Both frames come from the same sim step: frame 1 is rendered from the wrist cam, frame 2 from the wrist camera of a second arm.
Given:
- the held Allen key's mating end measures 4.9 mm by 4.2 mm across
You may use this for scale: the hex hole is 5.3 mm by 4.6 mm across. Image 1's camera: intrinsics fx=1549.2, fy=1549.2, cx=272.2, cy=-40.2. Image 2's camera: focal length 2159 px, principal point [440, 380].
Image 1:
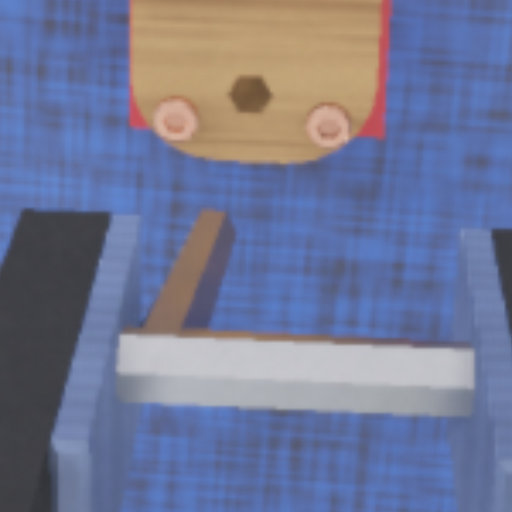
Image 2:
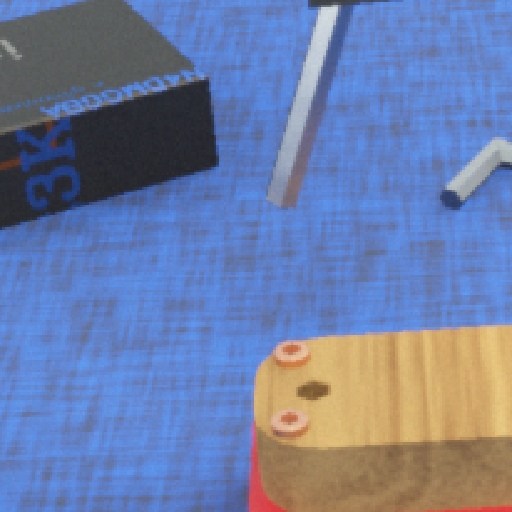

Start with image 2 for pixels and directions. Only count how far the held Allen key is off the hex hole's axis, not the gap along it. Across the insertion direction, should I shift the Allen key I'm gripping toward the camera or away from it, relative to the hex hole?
I should shift it toward the camera.

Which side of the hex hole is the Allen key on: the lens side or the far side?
the far side

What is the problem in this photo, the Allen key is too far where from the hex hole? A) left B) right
A

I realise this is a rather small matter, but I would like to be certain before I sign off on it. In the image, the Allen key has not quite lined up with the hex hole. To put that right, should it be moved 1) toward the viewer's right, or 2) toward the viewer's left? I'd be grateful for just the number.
1
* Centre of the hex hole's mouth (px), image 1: [250, 95]
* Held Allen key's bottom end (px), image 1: [213, 231]
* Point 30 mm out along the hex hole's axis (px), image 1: [233, 213]
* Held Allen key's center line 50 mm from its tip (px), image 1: [168, 341]
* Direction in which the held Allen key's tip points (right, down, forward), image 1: [0.02, 0.02, 1.00]
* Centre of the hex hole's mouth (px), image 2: [312, 389]
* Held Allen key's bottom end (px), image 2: [280, 200]
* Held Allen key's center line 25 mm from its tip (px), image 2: [326, 40]
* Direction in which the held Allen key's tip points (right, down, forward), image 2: [-0.28, 0.80, 0.52]
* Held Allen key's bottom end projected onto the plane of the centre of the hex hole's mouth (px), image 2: [299, 383]
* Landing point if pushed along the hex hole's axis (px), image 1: [233, 110]

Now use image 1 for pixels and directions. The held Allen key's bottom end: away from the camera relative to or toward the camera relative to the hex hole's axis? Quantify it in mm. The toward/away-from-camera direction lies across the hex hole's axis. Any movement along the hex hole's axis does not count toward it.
Away, 2.2 mm
